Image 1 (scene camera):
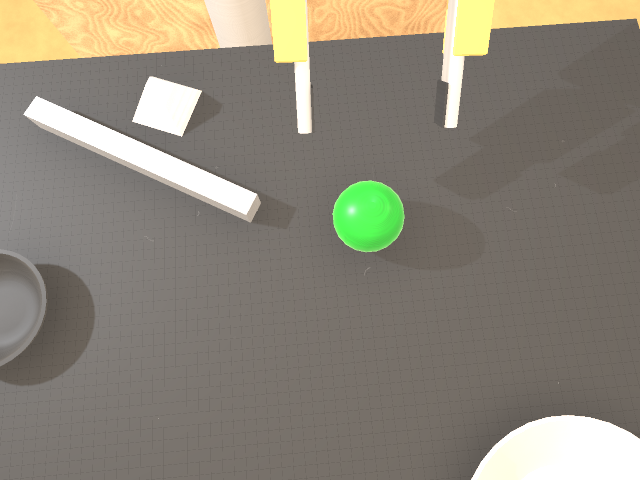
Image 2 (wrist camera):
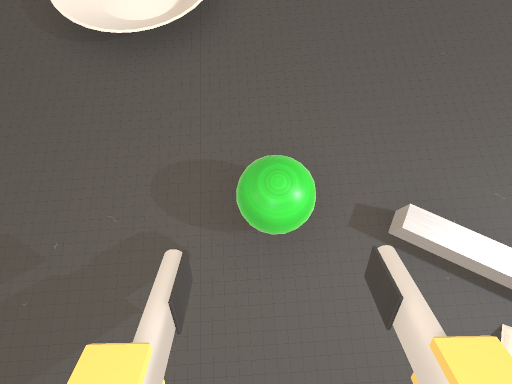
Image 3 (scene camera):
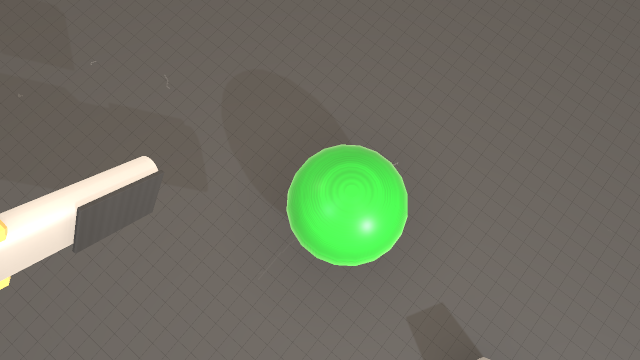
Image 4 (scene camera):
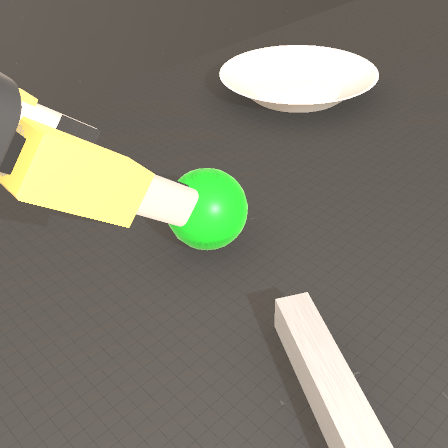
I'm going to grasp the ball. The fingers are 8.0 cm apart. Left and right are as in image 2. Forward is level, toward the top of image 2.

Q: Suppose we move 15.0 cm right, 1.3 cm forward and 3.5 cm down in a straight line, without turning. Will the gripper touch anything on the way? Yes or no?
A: No
